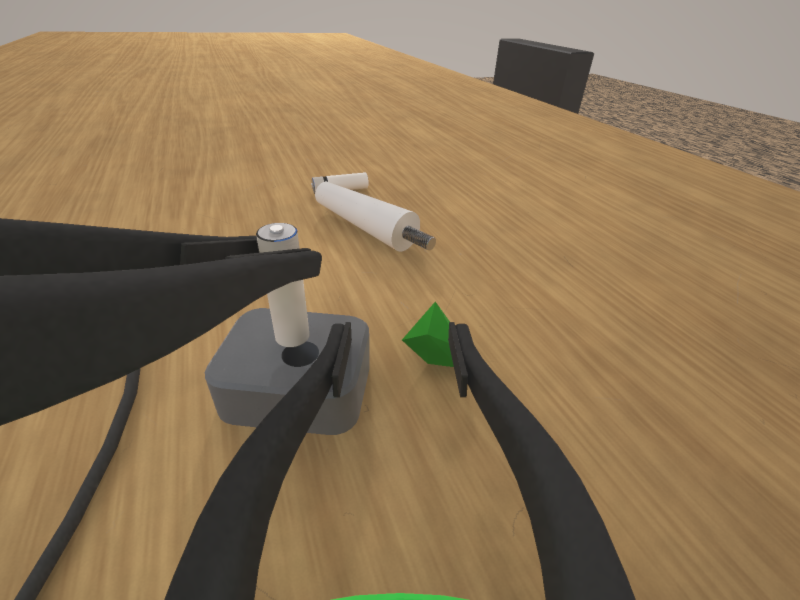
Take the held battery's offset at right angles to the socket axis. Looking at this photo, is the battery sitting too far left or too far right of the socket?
It's sitting too far left.
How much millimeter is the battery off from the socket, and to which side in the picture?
2.1 mm to the left
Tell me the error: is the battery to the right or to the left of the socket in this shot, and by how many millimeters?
To the left, 2.1 millimeters
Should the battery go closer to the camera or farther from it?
Closer
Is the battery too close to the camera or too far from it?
Too far
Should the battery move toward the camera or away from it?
toward
